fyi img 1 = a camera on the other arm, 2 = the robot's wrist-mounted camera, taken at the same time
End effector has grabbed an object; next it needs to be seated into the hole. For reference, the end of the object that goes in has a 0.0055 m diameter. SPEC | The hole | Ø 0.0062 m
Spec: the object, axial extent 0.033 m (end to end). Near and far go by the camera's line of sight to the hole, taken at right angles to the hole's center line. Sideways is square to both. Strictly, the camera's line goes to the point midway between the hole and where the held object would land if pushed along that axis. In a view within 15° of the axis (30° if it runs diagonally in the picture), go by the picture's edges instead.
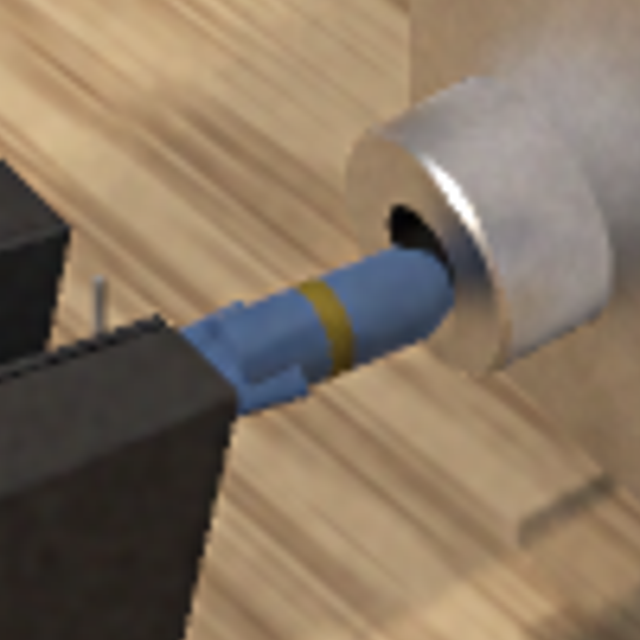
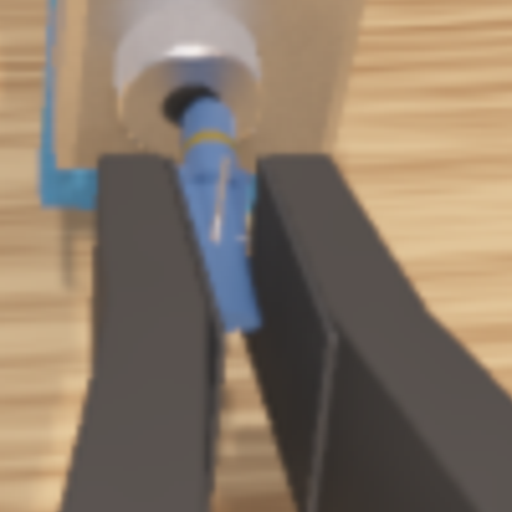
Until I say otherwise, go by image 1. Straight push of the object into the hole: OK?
Not yet. Tilt the object's back end 5.6° toward the bottom of the picture, pivoting on its leading end. Move the object 2 mm toward the top of the picture and 1 mm further from the camera. Then slide it straight in.
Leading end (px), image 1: (436, 282)
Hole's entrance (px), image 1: (421, 255)
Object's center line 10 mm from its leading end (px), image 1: (283, 343)
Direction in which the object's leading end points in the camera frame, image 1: [0.87, -0.28, 0.40]
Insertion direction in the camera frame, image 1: [0.83, -0.37, 0.41]
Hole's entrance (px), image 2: (190, 106)
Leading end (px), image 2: (208, 112)
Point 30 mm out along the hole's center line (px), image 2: (216, 313)
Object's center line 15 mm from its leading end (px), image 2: (211, 200)
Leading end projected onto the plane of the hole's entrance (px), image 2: (208, 110)
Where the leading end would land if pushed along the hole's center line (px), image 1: (441, 280)
